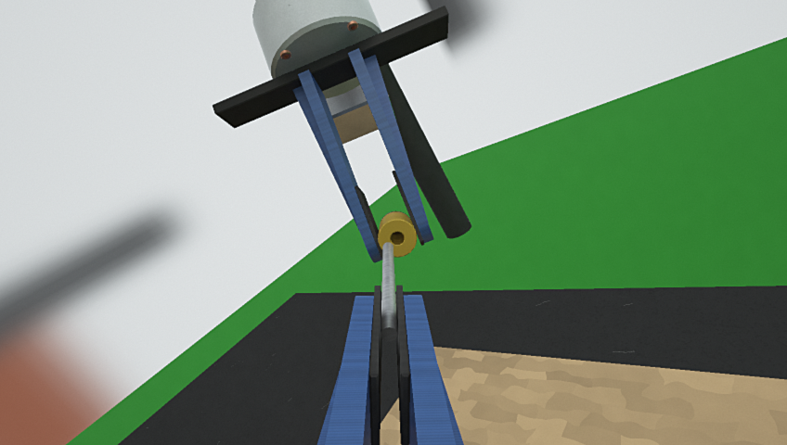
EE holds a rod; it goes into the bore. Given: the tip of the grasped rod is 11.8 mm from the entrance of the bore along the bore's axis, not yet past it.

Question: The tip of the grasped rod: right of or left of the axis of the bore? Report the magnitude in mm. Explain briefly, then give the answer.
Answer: Tip at [388, 247], bore at [397, 238]
Gap along the axis ≈ 11.8 mm
Pushed straight in, it lands at [388, 241]
Its miss has a component of 9.3 px left
Scale that way ≈ 2.27 px/mm
Offset = 9.3 / 2.27 = 4.1 mm
=> 4.1 mm left
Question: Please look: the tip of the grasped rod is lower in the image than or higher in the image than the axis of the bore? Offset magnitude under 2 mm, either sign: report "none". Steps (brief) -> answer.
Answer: Tip at [388, 247], bore at [397, 238]
Gap along the axis ≈ 11.8 mm
Pushed straight in, it lands at [388, 241]
Its miss has a component of 2.6 px down in the image
Scale that way ≈ 2.22 px/mm
Offset = 2.6 / 2.22 = 1.2 mm
=> none
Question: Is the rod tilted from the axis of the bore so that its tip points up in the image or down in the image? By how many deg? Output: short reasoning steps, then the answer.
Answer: Tip at [388, 247]
50 mm back along its center line: [388, 311]
If it were straight, that would be at [388, 287]
The difference has a component of 24.9 px down in the image
At about 3.38 px/mm, that's 24.9 / 3.38 = 7.4 mm
Its tail end leans asin(7.4 / 50) = 9° that way, so its tip points up in the image
=> 9 deg up
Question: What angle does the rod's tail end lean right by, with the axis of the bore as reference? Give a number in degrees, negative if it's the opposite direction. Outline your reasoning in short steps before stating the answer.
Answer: Tip at [388, 247]
50 mm back along its center line: [388, 311]
If it were straight, that would be at [388, 287]
The difference has a component of 0.8 px right
At about 3.54 px/mm, that's 0.8 / 3.54 = 0.2 mm
Its tail end leans asin(0.2 / 50) = 0° that way
=> 0
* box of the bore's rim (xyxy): [390, 231, 404, 245]
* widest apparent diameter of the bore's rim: 14 px
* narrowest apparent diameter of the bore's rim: 13 px
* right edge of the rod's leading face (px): [393, 247]
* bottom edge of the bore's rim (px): [397, 245]
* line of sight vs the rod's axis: 21 deg
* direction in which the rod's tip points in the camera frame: [-0.02, -0.30, 0.95]
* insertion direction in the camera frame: [-0.01, -0.16, 0.99]
